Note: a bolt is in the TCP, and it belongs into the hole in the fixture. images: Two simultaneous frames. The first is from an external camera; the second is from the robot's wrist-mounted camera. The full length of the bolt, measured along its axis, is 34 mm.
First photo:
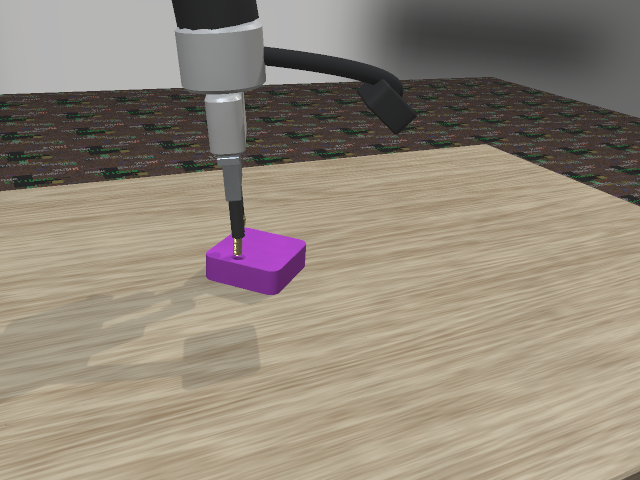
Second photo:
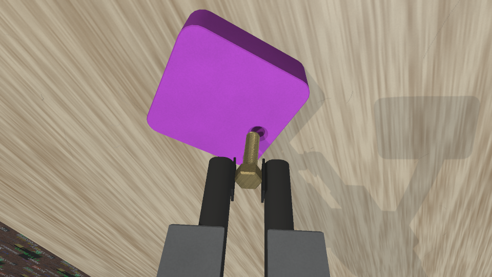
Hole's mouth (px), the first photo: x=238, y=257
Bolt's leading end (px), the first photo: x=237, y=254
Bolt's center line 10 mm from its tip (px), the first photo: x=237, y=243
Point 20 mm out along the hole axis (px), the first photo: x=238, y=235
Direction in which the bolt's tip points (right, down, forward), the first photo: [-0.06, 0.93, 0.37]
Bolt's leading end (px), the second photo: x=253, y=136
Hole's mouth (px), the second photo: x=257, y=133
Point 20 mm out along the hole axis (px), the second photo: x=257, y=158
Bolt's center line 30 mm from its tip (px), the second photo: x=248, y=174
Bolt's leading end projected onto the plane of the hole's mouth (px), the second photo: x=253, y=134
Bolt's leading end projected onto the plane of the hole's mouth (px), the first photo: x=237, y=255
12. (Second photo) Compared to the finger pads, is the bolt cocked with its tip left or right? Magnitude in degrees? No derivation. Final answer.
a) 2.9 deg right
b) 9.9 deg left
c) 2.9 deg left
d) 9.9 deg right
a
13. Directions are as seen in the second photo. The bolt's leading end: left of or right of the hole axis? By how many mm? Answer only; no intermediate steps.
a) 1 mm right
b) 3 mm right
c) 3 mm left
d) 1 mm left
c
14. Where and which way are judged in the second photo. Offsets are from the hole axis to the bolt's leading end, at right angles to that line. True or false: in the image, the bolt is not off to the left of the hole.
False
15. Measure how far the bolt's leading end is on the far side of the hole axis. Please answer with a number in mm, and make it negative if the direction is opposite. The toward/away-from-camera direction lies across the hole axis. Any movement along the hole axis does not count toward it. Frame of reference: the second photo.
1
